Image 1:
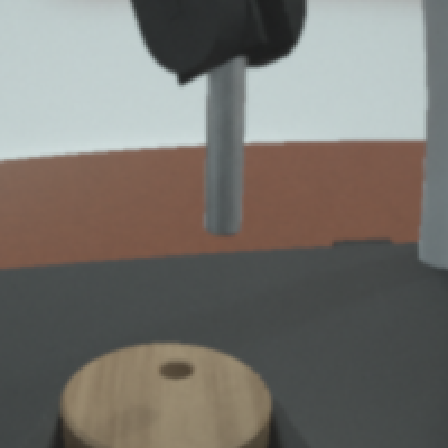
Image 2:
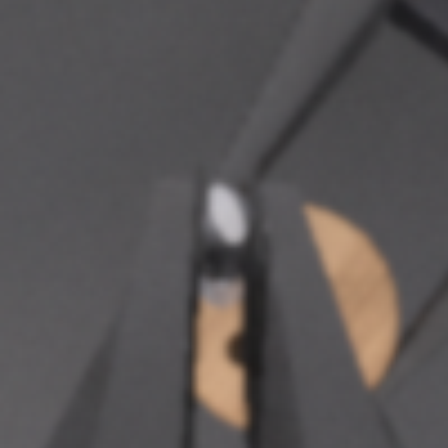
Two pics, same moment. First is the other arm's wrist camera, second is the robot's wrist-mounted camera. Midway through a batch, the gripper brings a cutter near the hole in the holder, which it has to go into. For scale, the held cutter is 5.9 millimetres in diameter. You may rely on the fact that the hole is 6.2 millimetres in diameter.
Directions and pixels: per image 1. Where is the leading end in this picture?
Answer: (222, 231)

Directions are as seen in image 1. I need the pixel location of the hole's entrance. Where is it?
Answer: (176, 368)

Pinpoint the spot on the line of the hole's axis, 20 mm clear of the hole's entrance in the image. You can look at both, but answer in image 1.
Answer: (177, 267)

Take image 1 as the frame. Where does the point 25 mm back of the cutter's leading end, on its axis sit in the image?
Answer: (226, 76)

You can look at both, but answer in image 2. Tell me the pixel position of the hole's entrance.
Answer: (245, 348)

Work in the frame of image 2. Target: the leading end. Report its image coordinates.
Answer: (221, 287)

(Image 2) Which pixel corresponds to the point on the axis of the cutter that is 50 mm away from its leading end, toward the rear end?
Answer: (225, 235)

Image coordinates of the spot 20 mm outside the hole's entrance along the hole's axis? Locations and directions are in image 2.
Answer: (248, 338)

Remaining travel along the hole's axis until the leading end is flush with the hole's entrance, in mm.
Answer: 27.6 mm

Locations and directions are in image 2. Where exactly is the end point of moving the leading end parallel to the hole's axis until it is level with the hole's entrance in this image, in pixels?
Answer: (220, 306)

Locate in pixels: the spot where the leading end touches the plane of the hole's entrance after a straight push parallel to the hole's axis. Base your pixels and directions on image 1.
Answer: (216, 377)

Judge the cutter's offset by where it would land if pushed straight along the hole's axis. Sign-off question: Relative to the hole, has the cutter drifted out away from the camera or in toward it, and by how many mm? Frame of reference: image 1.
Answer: In toward the camera, 2.4 mm
